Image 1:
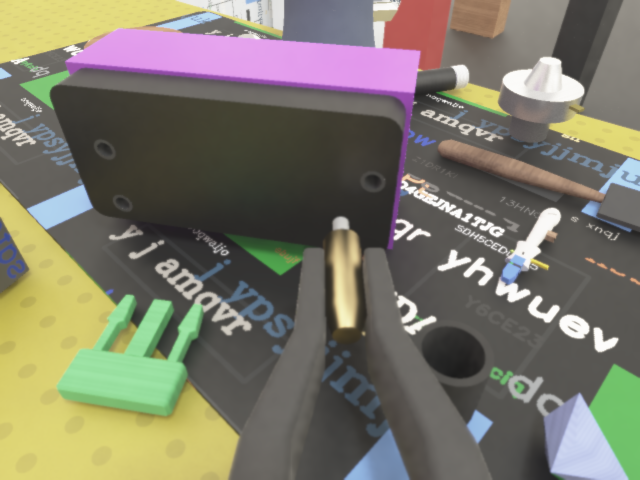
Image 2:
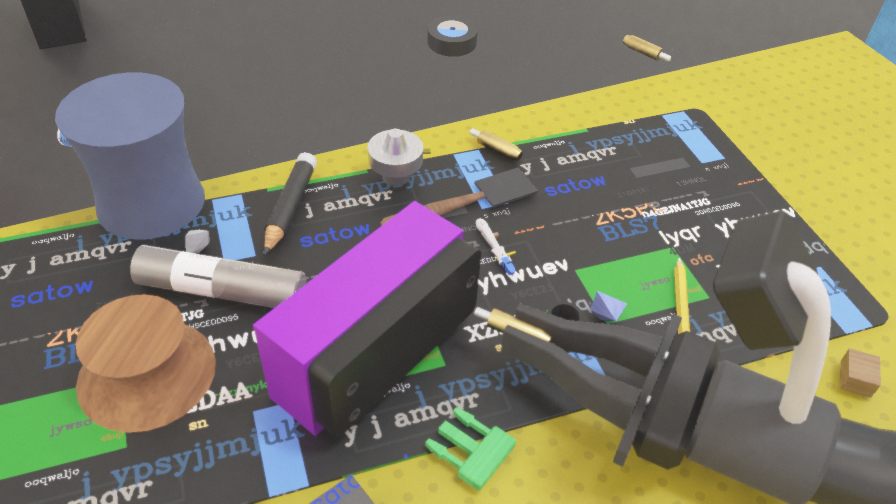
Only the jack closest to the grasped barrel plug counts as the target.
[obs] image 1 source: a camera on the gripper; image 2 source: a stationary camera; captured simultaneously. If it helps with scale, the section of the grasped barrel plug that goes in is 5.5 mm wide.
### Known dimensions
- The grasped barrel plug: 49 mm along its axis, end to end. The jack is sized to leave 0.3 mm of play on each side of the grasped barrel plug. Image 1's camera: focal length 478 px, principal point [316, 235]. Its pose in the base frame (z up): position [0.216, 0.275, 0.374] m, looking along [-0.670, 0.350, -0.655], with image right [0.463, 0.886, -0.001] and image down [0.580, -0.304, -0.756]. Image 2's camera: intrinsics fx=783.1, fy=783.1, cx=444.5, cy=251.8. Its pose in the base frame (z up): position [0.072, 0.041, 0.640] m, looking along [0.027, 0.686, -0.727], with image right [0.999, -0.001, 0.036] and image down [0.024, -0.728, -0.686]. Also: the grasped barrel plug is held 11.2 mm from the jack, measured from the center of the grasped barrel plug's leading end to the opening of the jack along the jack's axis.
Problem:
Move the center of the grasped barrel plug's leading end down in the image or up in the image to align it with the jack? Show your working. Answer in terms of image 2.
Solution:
Tip at [474, 310], jack at [471, 281]
Gap along the axis ≈ 11.2 mm
Pushed straight in, it lands at [460, 301]
Its miss has a component of 22.1 px down in the image
Scale that way ≈ 1.63 px/mm
Offset = 22.1 / 1.63 = 13.6 mm
Final answer: Up
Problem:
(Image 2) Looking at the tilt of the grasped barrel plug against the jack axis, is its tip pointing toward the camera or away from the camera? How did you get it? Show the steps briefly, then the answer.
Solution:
If it were straight, the grasped barrel plug would be seen about 69° from end-on
It's seen about 76° from end-on
Its back end leans 76 - 69 = 7° away from the camera, so its tip points toward the camera
Final answer: Toward
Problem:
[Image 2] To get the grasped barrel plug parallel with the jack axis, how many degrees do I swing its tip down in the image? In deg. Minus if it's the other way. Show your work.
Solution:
Tip at [474, 310]
20 mm back along its center line: [504, 323]
If it were straight, that would be at [501, 327]
The difference has a component of 5.7 px up in the image
At about 1.66 px/mm, that's 5.7 / 1.66 = 3.4 mm
Its back end leans asin(3.4 / 20) = 10° that way, so its tip points down in the image
Final answer: -10
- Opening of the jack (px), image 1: [372, 181]
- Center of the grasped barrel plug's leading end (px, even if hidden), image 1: [340, 221]
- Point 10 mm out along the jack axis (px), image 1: [369, 198]
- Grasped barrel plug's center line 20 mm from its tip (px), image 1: [342, 261]
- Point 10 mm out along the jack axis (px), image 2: [483, 289]
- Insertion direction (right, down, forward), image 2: [-0.77, -0.48, 0.42]
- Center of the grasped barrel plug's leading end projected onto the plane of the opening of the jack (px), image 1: [345, 202]
